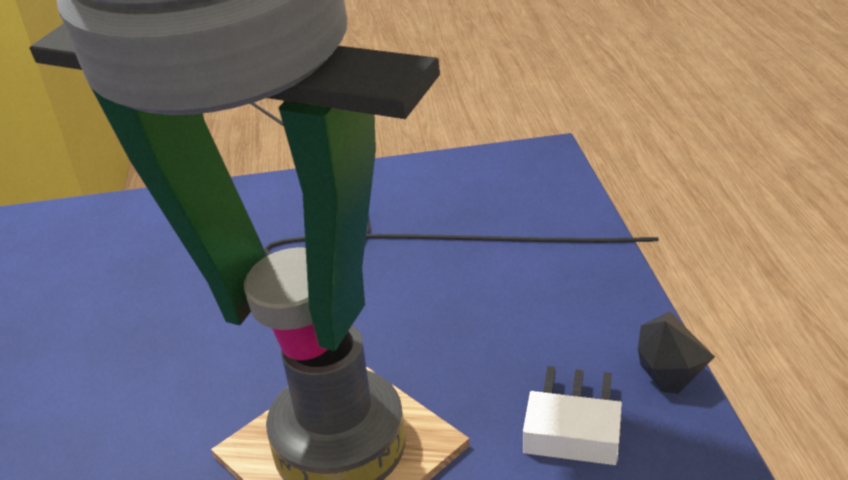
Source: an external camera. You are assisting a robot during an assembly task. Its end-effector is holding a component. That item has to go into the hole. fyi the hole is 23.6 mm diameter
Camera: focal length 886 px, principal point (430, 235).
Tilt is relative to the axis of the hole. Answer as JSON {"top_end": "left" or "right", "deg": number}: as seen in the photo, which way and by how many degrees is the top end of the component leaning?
{"top_end": "left", "deg": 3.2}
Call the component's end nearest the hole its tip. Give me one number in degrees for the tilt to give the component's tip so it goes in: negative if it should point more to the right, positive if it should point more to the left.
+3.2°
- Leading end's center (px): (306, 340)
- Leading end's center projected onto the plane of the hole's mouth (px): (308, 346)
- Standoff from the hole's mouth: 3 mm
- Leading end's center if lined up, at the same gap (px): (320, 338)
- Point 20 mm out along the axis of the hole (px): (314, 303)
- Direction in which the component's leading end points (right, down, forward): [0.11, 0.79, 0.61]
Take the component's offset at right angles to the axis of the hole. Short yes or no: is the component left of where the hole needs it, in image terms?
Yes
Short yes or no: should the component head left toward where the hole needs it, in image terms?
No
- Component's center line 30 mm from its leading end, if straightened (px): (294, 276)
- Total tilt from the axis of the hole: 3.6°
